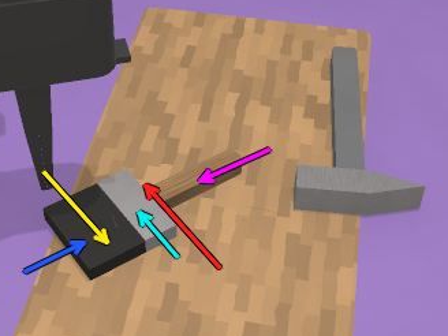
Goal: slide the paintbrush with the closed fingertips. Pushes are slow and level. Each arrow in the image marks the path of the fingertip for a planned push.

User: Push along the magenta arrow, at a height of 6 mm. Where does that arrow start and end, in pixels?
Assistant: From [268, 149] to [200, 180]

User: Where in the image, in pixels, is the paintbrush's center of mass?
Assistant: [136, 208]

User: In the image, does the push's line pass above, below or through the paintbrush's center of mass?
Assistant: Through it

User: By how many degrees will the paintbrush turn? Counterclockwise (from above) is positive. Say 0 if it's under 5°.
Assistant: 0
